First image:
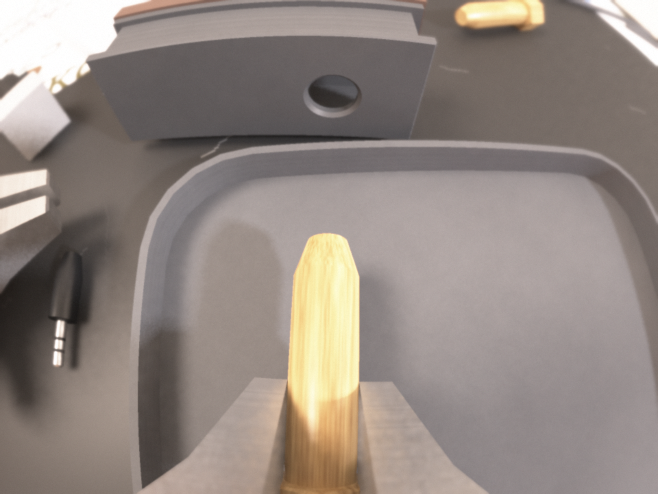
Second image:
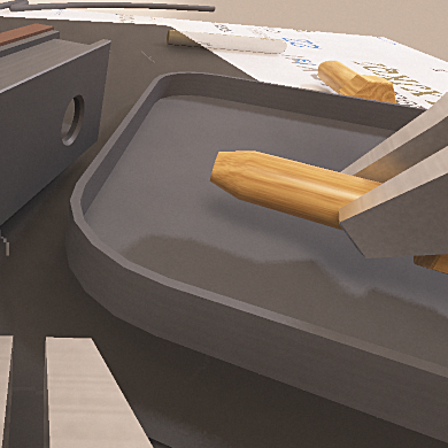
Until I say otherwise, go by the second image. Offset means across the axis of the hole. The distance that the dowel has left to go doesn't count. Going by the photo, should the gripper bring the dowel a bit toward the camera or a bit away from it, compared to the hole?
A bit toward the camera, 0.9 mm.

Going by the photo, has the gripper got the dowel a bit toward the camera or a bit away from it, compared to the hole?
A bit away from the camera, 0.9 mm.

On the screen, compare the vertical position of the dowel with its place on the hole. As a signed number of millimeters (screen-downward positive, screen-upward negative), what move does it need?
-2.3 mm
